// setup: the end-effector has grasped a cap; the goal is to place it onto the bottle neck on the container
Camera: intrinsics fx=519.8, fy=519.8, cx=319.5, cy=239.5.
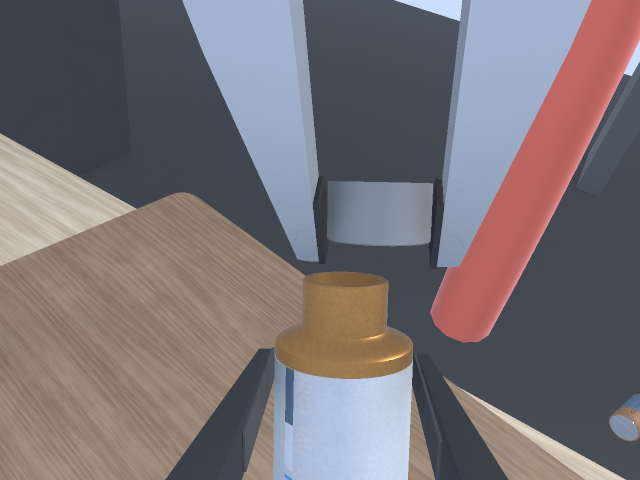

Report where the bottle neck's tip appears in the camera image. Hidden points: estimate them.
(345, 278)
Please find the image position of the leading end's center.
(378, 240)
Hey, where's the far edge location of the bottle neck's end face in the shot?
(346, 271)
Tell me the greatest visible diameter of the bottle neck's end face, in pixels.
86
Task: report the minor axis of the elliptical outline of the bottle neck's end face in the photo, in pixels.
16
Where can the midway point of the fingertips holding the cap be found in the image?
(377, 252)
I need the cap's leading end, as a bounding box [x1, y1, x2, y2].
[327, 234, 430, 246]
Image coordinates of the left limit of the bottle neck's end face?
(302, 277)
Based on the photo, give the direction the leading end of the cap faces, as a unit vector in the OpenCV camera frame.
[-0.02, 0.99, 0.11]
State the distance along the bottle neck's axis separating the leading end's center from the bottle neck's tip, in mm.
8.6
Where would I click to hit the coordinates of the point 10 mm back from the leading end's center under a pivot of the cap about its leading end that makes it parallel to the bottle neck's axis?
(379, 193)
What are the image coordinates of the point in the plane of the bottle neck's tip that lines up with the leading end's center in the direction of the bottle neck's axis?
(376, 279)
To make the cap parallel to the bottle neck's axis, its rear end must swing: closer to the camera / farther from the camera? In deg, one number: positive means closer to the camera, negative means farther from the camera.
0
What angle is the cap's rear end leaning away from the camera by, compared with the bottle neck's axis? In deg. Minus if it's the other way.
0
